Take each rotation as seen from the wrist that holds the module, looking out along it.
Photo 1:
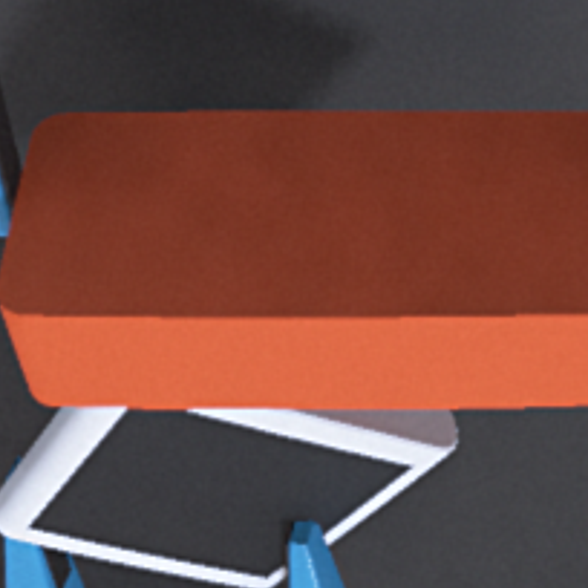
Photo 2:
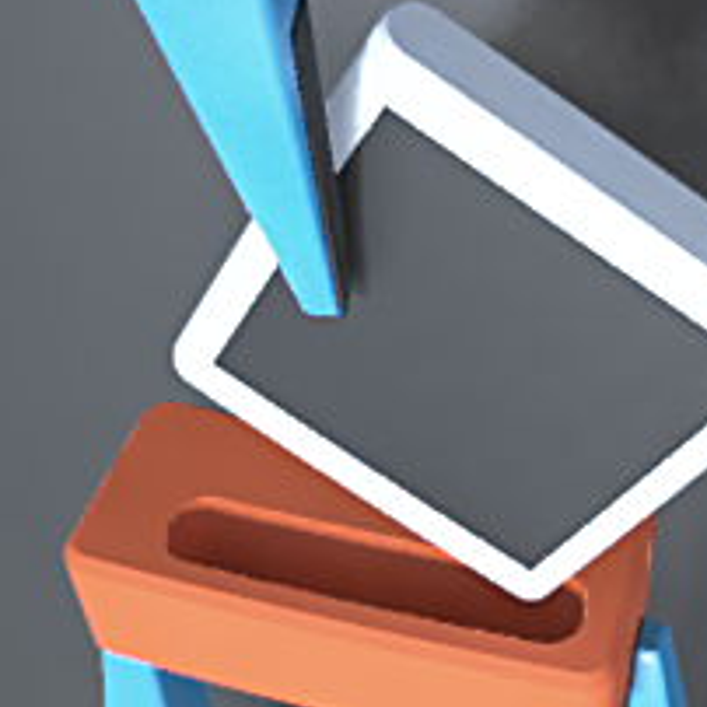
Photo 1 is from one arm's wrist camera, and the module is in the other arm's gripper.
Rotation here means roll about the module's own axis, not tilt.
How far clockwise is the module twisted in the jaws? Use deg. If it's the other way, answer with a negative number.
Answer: 19
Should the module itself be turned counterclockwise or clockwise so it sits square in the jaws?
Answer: counterclockwise
